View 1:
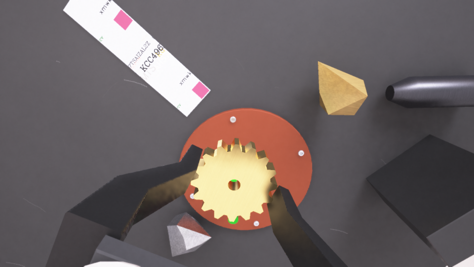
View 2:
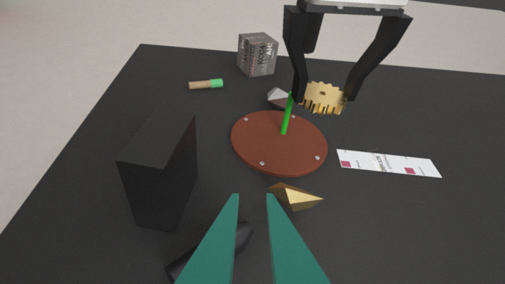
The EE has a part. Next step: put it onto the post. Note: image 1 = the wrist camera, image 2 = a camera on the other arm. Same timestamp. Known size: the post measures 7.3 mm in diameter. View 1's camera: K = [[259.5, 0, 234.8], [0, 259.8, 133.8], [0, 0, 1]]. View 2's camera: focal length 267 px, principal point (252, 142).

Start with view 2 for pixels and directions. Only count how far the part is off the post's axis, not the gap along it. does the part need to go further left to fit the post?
yes
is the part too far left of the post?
no
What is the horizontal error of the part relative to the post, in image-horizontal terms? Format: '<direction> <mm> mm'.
right 32.5 mm
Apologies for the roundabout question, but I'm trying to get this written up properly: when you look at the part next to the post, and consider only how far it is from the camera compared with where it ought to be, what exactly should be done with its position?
Move it farther from the camera
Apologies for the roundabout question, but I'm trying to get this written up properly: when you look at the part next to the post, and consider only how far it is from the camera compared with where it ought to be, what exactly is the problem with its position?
It's too close to the camera
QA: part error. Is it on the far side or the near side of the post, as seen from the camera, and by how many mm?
Near side, 22.0 mm
